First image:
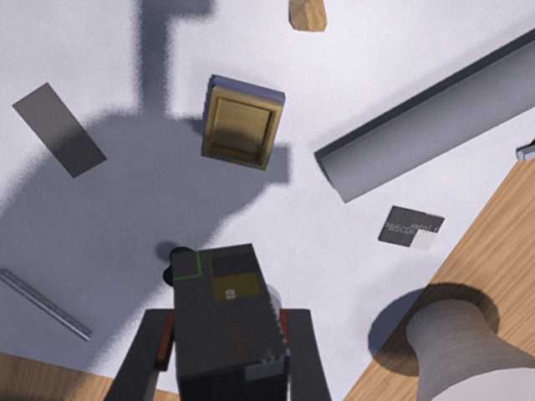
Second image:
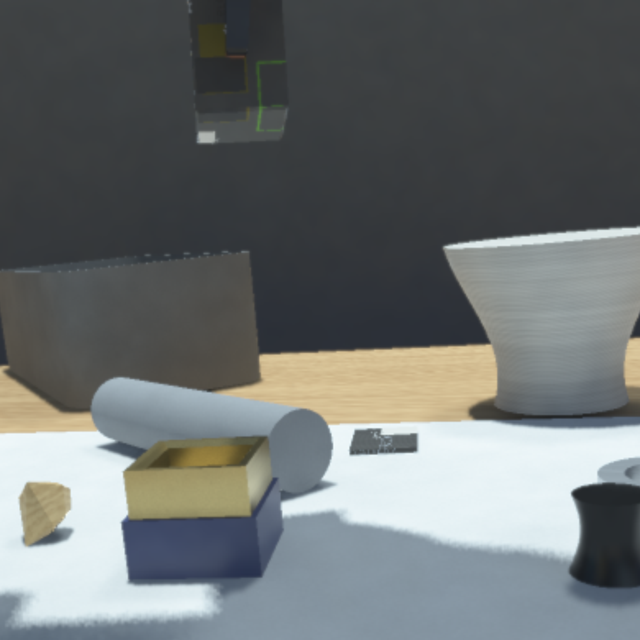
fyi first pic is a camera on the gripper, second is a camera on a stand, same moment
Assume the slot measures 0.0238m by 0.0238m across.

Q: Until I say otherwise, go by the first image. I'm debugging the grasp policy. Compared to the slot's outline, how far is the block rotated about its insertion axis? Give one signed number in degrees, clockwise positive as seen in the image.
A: -14°
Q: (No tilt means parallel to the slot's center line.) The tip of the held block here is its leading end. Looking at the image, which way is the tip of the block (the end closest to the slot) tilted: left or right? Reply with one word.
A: left
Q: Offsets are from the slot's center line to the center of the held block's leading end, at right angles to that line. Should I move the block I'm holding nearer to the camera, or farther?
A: I should move it nearer.
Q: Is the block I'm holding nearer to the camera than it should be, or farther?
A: It's farther than it should be.
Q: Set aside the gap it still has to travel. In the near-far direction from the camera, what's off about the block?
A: It's too far from the camera.
